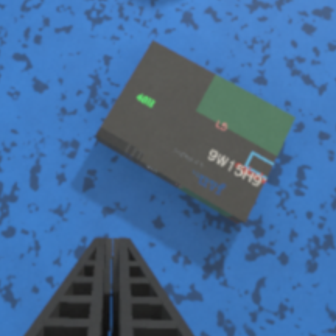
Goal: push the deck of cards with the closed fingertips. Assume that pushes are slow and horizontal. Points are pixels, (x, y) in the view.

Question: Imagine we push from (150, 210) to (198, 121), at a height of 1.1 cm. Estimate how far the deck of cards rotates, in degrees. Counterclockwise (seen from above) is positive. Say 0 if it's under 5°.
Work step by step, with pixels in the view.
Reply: In the view, it goes mostly up.
The center of mass is at (194, 129).
The push's line passes through the center of mass.
Pushing up, through the center of mass, slides it with almost no turn.
Answer: 0
